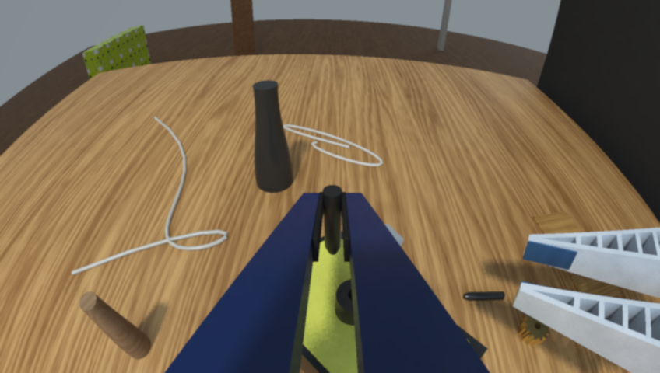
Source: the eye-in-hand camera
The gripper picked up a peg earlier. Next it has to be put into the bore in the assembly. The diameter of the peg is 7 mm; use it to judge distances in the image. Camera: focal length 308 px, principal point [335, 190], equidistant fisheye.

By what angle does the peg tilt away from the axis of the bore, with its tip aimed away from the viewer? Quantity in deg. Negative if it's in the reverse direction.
-2
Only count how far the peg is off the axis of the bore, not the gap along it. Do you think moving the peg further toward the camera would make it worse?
No
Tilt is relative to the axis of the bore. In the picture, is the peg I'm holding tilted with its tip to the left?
No
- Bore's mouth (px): [355, 294]
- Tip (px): [332, 251]
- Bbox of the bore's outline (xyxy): [348, 288, 363, 301]
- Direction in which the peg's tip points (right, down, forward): [0.00, 0.78, 0.63]
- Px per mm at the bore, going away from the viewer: 1.7
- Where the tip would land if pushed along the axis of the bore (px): [331, 281]
